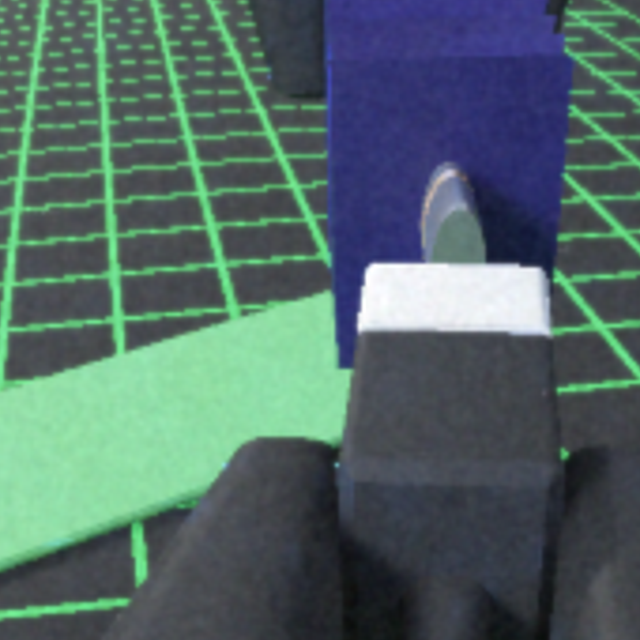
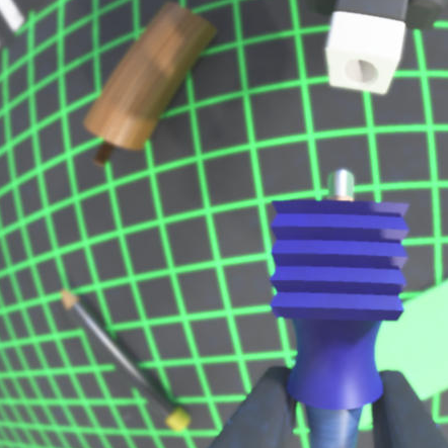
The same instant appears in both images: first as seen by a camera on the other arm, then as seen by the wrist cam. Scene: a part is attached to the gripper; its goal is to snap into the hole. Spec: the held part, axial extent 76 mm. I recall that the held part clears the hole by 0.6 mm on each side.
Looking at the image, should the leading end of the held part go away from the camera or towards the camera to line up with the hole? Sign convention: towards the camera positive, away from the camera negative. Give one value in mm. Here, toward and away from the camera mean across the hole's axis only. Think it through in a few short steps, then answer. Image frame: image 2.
Image 2: tip at (340, 177), hole at (359, 73)
Image 1: tip at (457, 268), hole at (453, 387)
Let g be the gap along the axis, d the offset away from image 2's camera, and s the offset to the right in image 2
s ≈ -0.1 mm
In image 2 it looks 21.2 mm out along the axis: 0.93 g + 0.37 d = 21.2
In image 1 it looks 10.5 mm out along the axis: 0.54 g - 0.84 d - 0.01 s = 10.5
Solving: g = 22.1 mm, d = 1.7 mm
Answer: 1.7
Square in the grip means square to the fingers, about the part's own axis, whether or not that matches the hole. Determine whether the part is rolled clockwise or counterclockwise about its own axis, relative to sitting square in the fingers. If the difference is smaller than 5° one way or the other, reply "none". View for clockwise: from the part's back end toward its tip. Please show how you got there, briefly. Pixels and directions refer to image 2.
Across its tip, its midline runs from (328, 177) to (353, 177)
Square in the fingers, that would run from (328, 177) to (353, 177)
So it's rolled about 0°
Answer: none
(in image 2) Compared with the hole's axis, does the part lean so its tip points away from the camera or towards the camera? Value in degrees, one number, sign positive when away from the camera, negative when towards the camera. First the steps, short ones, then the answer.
If it were straight, the part would be seen about 85° from end-on
It's seen about 78° from end-on
Its back end leans 85 - 78 = 7° towards the camera, so its tip points away from the camera
Answer: 7
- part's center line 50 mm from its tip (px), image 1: (405, 25)
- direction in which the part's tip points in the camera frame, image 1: [0.10, 0.64, -0.76]
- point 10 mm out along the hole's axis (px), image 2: (351, 118)
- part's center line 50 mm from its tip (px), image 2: (333, 415)
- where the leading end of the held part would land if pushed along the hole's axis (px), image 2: (358, 77)
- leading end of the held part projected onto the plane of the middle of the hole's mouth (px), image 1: (454, 408)
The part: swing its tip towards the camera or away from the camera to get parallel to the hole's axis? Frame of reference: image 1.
towards
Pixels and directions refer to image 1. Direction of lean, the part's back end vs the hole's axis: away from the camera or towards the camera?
towards
